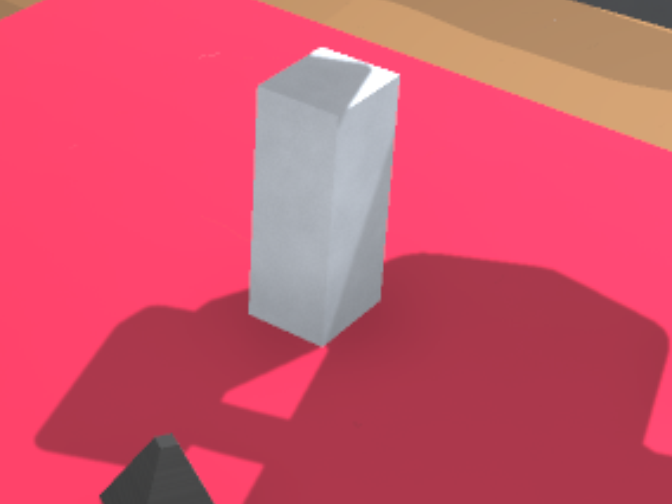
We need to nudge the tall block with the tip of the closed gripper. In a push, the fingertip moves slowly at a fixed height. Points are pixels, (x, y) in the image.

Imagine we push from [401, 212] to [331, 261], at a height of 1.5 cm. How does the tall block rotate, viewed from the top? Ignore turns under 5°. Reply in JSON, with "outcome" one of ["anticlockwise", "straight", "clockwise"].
{"outcome": "straight"}
